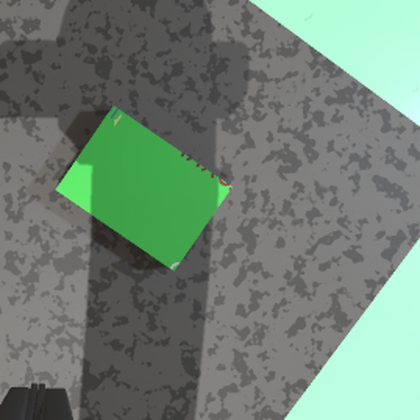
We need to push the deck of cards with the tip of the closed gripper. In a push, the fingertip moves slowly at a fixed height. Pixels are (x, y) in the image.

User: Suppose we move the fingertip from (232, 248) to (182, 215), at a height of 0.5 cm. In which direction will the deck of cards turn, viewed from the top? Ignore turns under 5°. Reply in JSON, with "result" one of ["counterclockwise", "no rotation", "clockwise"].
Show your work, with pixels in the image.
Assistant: In the image, it goes mostly left.
The center of mass is at (142, 188).
The push's line passes through the center of mass.
Pushing left, through the center of mass, slides it with almost no turn.
Answer: {"result": "no rotation"}
